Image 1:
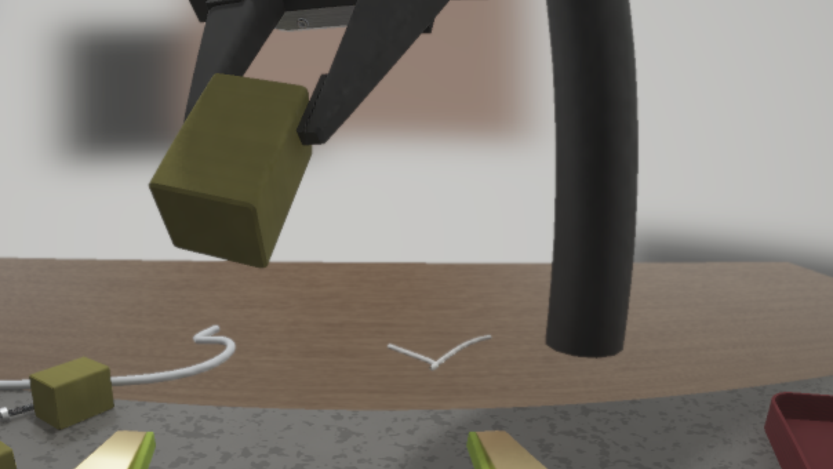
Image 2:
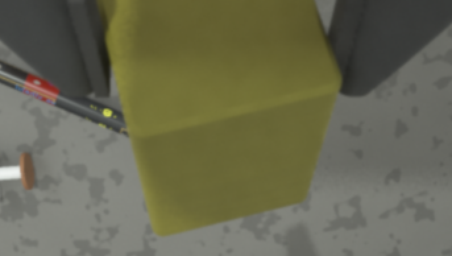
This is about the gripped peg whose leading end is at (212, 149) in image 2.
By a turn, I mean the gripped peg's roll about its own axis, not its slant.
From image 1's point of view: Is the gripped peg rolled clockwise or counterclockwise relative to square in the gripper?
Clockwise
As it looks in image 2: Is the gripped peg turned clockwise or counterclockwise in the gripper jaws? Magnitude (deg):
15° counterclockwise
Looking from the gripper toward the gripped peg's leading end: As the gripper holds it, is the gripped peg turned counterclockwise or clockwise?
Counterclockwise
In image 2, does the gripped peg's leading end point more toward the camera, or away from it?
Away
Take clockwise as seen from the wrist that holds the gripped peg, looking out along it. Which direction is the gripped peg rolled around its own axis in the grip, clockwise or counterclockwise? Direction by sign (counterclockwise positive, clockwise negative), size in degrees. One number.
+15
